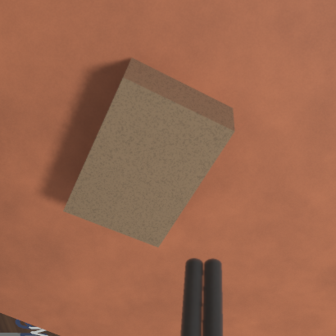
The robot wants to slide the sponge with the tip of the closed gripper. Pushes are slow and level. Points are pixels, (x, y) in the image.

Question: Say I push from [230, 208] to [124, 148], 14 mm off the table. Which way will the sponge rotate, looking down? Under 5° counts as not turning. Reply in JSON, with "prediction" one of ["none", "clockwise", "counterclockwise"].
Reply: {"prediction": "none"}

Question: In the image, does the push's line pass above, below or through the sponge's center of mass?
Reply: Through it

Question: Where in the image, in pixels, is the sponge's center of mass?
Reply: [146, 160]

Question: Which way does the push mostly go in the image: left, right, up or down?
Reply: left
